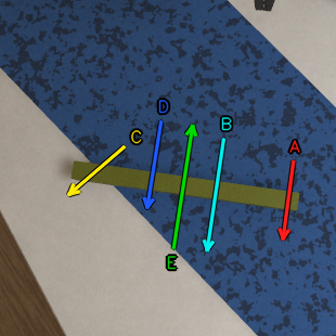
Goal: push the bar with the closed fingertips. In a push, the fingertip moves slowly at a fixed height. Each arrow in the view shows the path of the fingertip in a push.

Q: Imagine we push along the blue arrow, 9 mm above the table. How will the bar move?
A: It slides, and turns counterclockwise by about 25° (seen from above).
